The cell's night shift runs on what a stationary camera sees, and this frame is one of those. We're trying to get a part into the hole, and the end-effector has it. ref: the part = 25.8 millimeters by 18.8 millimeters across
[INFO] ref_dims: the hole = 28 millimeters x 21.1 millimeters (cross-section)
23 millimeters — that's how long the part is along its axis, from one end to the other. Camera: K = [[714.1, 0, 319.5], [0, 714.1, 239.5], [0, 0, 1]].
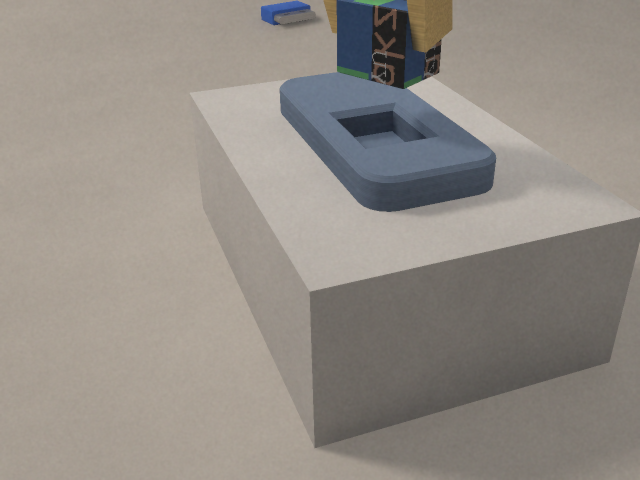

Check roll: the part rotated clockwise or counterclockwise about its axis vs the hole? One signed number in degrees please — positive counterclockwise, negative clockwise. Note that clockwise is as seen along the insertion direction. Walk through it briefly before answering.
Across its lower end, its midline runs from (355, 65) to (422, 81)
Matched to the hole, that would run from (371, 61) to (405, 85)
So it's rolled about 29° counterclockwise
Final answer: 29
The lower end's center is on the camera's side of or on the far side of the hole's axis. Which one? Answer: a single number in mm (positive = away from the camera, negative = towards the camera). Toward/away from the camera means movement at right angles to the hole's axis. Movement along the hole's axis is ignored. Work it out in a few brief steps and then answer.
Lower end at (387, 73), hole at (381, 124)
Gap along the axis ≈ 16.8 mm
Pushed straight in, it lands at (386, 123)
Its miss has a component of 0.7 px away from the camera
Scale that way ≈ 1.18 px/mm
Offset = 0.7 / 1.18 = 0.6 mm
Final answer: 0.6
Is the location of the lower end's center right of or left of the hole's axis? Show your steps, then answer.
Lower end at (387, 73), hole at (381, 124)
Gap along the axis ≈ 16.8 mm
Pushed straight in, it lands at (386, 123)
Its miss has a component of 4.4 px right
Scale that way ≈ 3.08 px/mm
Offset = 4.4 / 3.08 = 1.4 mm
Final answer: right
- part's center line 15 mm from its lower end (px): (389, 24)
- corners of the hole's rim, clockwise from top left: (336, 113), (393, 105), (430, 134), (369, 145)
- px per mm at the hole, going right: 3.1
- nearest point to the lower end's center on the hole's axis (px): (383, 73)
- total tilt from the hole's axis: 0 degrees
